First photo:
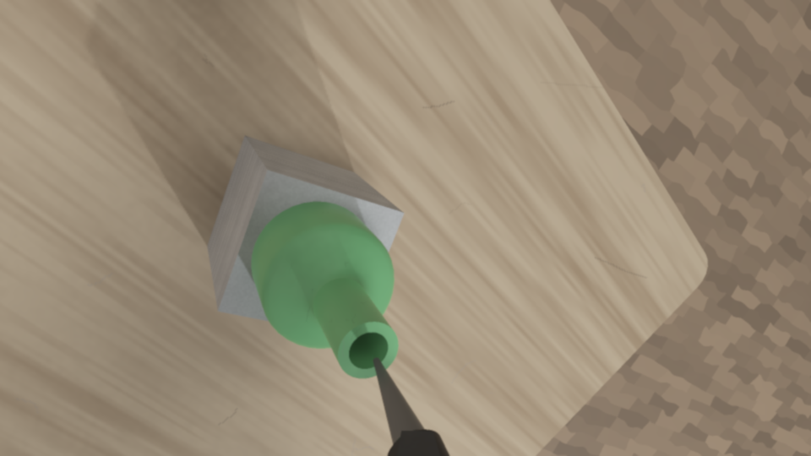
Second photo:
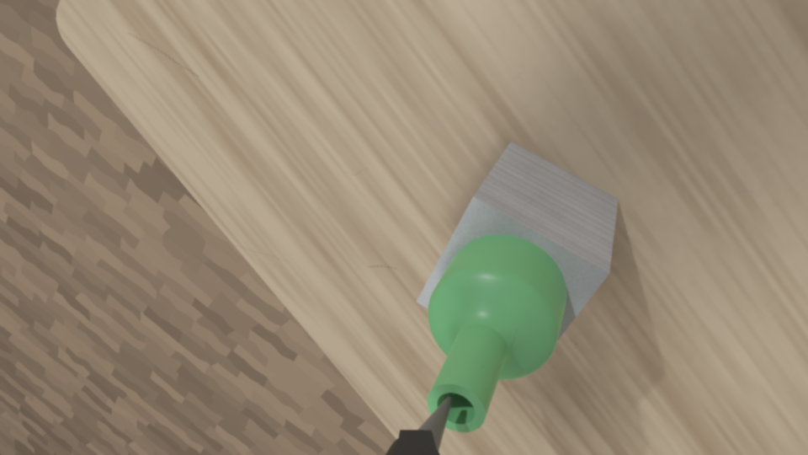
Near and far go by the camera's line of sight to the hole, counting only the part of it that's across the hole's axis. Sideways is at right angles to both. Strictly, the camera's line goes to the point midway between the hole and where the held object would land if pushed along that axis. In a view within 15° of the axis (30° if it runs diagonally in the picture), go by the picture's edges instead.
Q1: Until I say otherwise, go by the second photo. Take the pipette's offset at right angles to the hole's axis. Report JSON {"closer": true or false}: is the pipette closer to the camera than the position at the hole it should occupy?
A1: {"closer": true}
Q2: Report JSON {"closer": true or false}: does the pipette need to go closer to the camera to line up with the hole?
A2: {"closer": false}
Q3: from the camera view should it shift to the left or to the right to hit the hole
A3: to the right
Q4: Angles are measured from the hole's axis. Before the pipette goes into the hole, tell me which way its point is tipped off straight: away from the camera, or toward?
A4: Away
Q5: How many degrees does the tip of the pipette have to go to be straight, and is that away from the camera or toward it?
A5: 12.4°, toward the camera
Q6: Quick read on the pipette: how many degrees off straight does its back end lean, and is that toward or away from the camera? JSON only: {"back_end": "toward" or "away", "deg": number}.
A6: {"back_end": "toward", "deg": 12.4}
